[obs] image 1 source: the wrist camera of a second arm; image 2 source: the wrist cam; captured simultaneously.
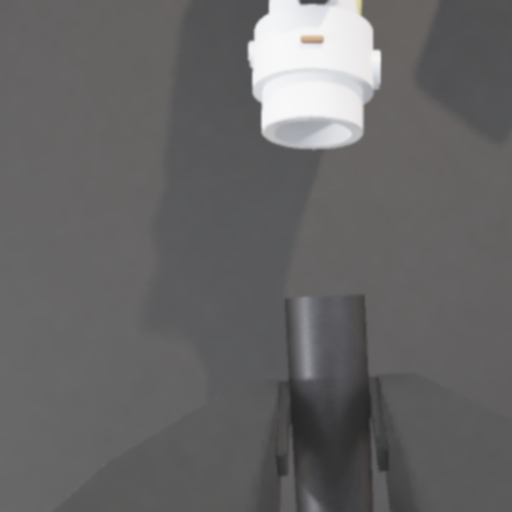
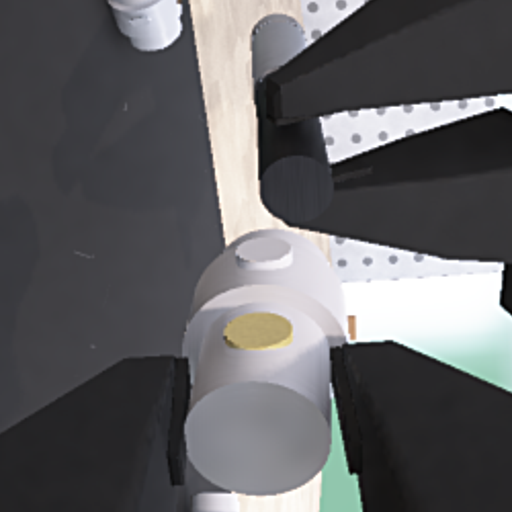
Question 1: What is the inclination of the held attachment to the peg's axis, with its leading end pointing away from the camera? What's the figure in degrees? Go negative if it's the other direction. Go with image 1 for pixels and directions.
-4
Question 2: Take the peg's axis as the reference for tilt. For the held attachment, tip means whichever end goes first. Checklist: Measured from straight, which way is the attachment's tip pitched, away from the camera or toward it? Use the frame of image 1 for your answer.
The tip is pitched 4° toward the camera.
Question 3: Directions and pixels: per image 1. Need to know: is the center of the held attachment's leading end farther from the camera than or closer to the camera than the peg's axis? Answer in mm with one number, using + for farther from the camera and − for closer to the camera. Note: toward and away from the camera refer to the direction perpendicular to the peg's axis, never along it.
5.1
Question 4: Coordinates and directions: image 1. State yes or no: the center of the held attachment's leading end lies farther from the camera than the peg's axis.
Yes
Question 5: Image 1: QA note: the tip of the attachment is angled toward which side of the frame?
Left
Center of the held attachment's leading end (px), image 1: (312, 134)
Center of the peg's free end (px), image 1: (324, 296)
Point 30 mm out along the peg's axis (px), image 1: (315, 122)
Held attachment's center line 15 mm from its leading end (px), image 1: (313, 59)
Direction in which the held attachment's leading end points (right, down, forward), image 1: [-0.02, 1.00, -0.01]
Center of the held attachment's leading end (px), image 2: (272, 282)
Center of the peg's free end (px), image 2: (296, 189)
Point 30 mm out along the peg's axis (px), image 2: (306, 279)
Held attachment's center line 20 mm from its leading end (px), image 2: (265, 355)
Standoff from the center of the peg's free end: 29.3 mm
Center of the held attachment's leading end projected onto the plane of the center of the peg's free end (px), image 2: (268, 194)
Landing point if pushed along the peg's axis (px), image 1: (320, 297)
